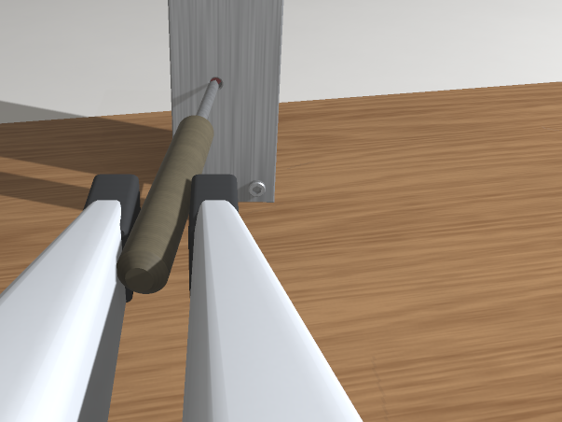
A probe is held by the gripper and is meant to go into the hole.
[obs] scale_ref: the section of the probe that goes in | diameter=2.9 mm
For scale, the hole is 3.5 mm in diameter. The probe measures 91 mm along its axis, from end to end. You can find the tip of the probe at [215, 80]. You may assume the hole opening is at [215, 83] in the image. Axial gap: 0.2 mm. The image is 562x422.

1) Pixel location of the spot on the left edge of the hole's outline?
[209, 83]
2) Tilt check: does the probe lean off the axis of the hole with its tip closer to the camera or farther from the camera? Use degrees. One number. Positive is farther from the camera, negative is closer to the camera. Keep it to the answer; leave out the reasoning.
1
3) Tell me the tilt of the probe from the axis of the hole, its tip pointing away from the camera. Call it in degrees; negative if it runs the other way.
1
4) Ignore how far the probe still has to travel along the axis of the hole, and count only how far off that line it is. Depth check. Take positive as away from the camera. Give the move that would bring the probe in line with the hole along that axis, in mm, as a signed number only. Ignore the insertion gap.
+1.0
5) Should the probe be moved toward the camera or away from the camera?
away from the camera
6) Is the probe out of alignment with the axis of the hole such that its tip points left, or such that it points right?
Right
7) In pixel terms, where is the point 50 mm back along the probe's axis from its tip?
[184, 160]
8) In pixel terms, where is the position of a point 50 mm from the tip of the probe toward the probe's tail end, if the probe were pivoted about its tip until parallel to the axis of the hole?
[209, 167]
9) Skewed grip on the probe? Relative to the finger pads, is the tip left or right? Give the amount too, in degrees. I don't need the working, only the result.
Right, 7°
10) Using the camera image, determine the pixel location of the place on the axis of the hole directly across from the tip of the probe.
[215, 84]
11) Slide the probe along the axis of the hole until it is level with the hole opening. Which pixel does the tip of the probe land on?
[215, 80]
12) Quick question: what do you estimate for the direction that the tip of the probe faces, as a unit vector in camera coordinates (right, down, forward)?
[0.13, -0.43, 0.89]
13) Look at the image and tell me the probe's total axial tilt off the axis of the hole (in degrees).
6°
